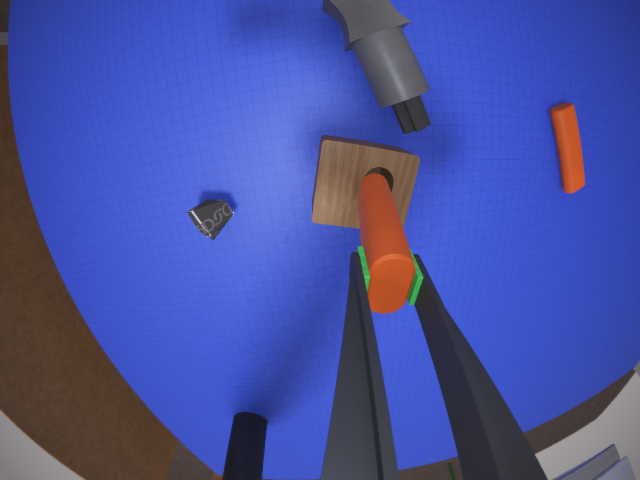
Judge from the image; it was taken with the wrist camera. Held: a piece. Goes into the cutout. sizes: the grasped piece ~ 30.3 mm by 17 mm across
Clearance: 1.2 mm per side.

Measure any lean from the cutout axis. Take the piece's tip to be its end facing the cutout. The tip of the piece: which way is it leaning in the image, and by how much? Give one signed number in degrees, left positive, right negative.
-6°
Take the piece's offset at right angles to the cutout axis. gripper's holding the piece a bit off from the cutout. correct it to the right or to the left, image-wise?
to the right
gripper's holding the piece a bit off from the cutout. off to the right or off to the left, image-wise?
to the left
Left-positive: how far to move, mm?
-2.7 mm
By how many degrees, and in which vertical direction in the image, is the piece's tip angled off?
7° up
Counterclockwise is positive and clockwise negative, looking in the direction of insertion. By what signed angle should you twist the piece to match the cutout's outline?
-5°
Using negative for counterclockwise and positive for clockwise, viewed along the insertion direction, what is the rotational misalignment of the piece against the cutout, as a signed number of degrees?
-5°
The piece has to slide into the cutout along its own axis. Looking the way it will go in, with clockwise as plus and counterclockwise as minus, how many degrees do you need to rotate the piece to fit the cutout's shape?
+5°
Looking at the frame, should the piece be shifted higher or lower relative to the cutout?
Higher
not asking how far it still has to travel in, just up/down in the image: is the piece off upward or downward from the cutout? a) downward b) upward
a
